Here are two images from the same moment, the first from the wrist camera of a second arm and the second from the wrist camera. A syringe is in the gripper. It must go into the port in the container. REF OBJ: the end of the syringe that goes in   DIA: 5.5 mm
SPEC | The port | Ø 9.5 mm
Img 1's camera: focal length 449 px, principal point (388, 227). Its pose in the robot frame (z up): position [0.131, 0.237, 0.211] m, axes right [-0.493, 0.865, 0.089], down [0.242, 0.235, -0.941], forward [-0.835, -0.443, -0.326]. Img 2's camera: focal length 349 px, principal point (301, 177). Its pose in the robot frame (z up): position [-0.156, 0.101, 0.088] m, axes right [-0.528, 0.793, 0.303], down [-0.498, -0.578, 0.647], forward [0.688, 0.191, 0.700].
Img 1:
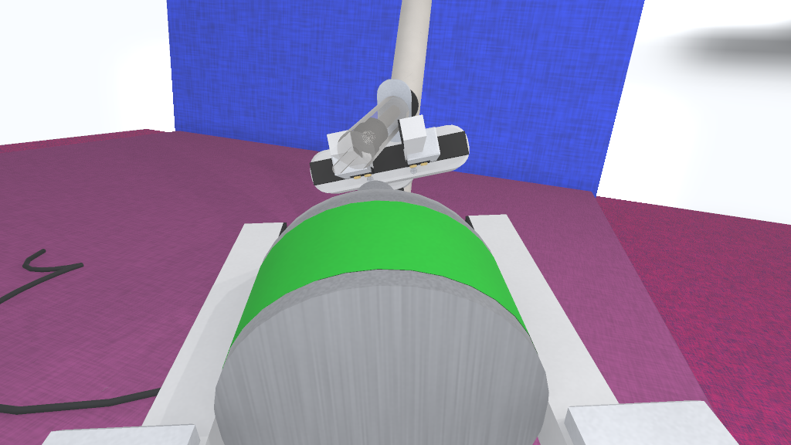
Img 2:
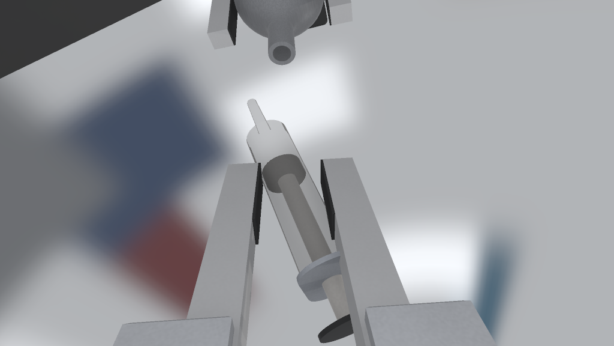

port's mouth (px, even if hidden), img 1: (375, 199)
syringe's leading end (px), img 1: (337, 169)
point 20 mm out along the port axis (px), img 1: (374, 177)
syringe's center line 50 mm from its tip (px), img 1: (373, 132)
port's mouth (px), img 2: (281, 53)
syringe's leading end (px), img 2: (251, 102)
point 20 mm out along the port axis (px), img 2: (283, 79)
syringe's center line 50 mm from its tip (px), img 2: (288, 184)
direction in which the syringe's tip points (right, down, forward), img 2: [-0.36, -0.75, 0.56]
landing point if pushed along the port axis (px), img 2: (252, 57)
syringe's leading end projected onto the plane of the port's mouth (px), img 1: (331, 205)

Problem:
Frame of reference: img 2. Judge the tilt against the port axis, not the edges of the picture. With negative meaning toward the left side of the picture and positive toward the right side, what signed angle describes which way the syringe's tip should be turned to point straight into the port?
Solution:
+18°

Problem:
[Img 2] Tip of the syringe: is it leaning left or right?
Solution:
Left.

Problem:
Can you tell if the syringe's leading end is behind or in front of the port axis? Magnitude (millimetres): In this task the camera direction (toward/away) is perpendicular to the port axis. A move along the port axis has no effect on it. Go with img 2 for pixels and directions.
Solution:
behind, 2.4 mm

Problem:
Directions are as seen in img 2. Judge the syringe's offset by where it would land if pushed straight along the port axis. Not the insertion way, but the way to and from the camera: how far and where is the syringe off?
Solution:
2.4 mm too far from the camera

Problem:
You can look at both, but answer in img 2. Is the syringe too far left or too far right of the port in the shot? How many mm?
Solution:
Left, 14.9 mm

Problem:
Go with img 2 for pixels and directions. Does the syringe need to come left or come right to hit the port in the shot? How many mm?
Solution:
Right, 14.9 mm

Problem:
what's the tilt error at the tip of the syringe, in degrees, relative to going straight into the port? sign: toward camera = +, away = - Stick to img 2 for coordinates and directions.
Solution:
-4°

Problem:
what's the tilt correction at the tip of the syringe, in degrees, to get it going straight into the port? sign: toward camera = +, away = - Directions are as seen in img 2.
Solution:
+4°

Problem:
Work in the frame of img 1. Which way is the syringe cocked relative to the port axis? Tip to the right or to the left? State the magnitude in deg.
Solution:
left, 18 deg

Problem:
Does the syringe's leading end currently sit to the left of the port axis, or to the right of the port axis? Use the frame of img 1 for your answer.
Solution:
left

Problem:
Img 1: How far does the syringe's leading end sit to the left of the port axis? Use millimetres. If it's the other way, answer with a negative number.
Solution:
14.8
